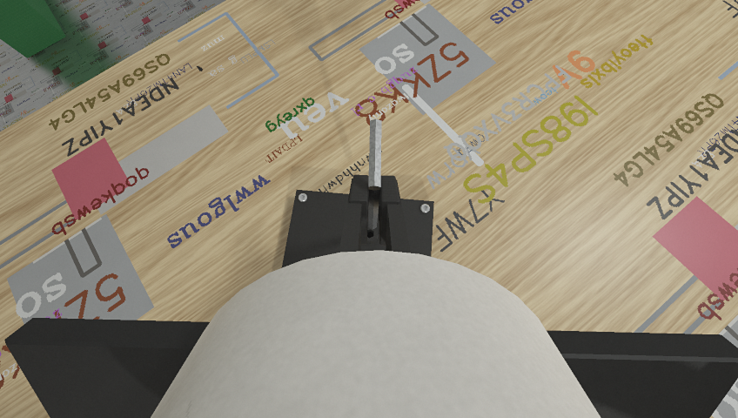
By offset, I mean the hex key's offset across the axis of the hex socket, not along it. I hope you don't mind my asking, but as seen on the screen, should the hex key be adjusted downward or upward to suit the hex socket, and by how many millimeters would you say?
Downward, 2.3 mm
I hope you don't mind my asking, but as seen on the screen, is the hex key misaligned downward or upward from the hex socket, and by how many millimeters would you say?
Upward, 2.3 mm
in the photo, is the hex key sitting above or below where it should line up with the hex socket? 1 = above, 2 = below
1
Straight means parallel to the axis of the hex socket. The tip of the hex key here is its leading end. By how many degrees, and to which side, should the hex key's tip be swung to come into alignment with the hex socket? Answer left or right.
3 degrees, right
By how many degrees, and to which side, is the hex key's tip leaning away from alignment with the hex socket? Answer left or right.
3 degrees, left
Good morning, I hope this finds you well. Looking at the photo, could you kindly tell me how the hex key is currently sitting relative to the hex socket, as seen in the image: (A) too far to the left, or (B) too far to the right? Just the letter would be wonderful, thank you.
B
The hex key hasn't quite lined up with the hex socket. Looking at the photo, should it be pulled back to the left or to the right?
It should be pulled back to the left.
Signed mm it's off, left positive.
-2.3 mm
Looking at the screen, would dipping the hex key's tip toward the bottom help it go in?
Yes
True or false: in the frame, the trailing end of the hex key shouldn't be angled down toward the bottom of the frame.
True
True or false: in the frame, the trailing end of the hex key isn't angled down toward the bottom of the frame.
False
